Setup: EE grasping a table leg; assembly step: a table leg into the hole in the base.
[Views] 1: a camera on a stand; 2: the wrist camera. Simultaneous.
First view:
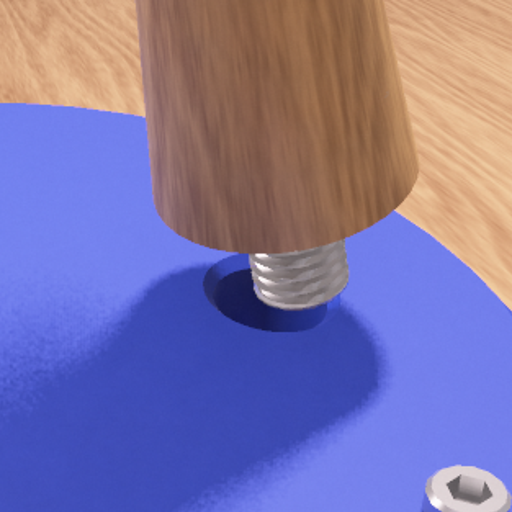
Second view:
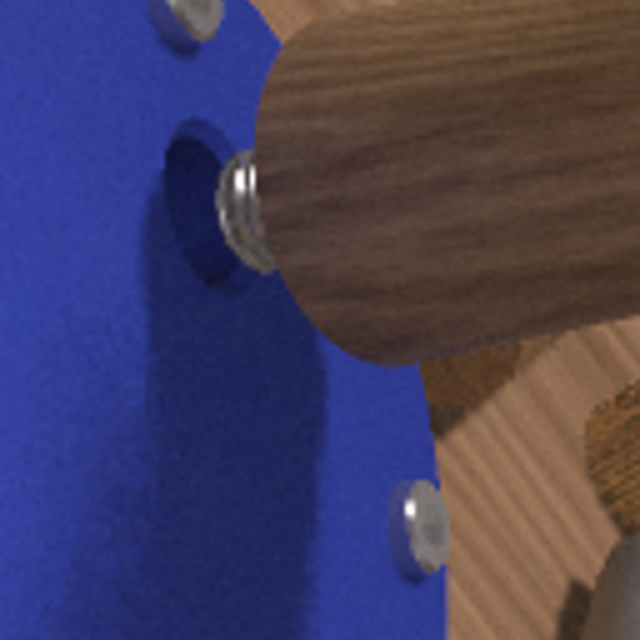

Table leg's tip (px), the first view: (302,284)
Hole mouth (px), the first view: (272,291)
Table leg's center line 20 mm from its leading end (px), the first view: (268,70)
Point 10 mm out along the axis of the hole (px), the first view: (289,187)
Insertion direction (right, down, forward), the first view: [-0.13, 0.79, 0.60]
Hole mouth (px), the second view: (214,207)
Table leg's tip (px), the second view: (257,210)
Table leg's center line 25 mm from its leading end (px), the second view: (574,153)
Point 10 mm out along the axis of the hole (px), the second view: (353,174)
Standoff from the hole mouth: 2 mm
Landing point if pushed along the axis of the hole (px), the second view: (235,215)
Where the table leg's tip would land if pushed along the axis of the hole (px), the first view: (299,301)
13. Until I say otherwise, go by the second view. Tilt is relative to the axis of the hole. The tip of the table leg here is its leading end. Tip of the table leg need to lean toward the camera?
Yes
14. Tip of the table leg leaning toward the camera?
No
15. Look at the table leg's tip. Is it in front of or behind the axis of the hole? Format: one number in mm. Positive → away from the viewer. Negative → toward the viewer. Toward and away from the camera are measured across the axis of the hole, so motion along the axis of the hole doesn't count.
2
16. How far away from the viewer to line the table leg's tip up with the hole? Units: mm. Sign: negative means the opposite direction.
-2
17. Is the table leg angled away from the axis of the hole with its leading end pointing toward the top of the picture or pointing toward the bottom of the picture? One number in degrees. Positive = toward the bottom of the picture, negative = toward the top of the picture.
-2
